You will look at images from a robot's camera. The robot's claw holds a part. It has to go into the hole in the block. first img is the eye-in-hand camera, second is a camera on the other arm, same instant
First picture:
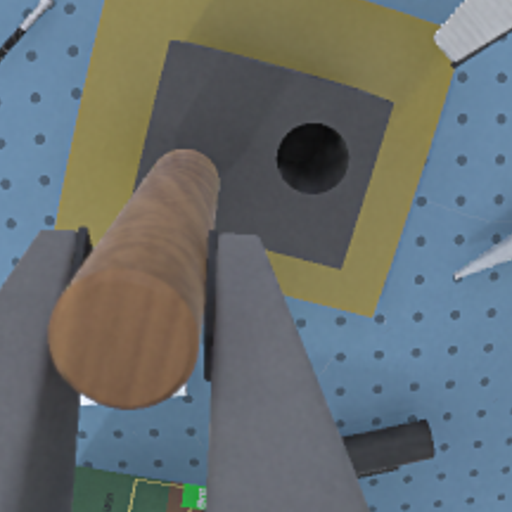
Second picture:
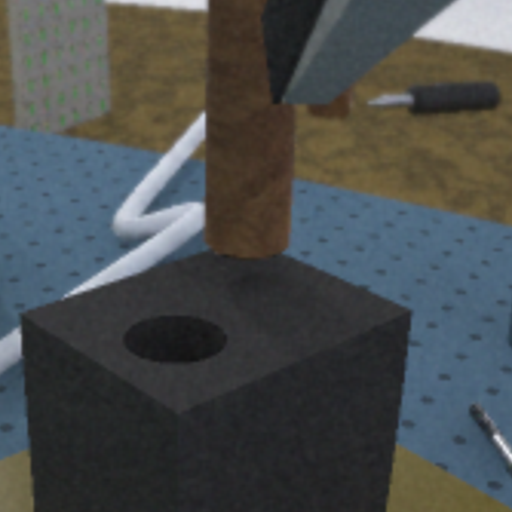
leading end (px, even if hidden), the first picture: (184, 182)
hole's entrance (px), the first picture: (313, 158)
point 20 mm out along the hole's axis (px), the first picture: (324, 175)
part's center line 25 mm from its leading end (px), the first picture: (174, 207)
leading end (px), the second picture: (246, 245)
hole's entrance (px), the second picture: (175, 338)
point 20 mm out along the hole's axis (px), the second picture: (174, 213)
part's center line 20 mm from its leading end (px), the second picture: (250, 131)
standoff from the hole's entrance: 5 mm
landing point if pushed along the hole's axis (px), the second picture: (246, 271)
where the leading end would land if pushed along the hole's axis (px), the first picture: (186, 178)
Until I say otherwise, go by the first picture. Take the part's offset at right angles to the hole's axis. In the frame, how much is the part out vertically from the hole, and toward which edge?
4 mm, toward the bottom edge
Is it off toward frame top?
No
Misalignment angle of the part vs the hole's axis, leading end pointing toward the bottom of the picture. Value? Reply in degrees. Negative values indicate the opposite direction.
1
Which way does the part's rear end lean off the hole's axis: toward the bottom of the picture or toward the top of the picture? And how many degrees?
1° up
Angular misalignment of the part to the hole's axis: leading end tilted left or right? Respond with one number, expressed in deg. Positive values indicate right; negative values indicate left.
0
